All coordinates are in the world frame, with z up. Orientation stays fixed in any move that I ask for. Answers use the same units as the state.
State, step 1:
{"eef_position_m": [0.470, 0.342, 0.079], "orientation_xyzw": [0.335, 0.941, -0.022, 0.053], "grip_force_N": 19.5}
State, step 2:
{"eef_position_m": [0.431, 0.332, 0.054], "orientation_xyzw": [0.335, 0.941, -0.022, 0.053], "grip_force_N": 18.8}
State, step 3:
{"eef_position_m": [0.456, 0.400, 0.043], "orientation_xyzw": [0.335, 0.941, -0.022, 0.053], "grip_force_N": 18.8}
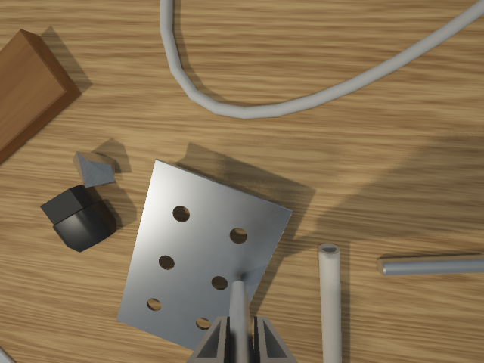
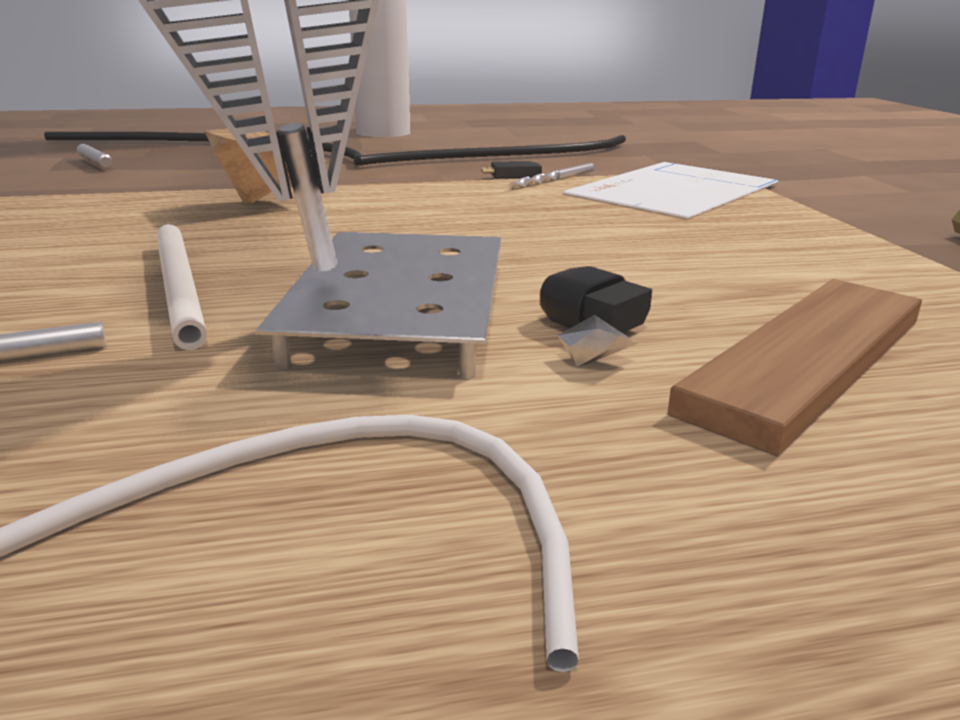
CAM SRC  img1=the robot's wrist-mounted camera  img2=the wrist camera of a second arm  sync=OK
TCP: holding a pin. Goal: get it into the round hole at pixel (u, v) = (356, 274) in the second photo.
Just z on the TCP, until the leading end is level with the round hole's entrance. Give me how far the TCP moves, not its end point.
[0.000, 0.000, -0.004]

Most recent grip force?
18.8 N

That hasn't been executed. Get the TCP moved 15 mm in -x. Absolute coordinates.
[0.441, 0.400, 0.043]
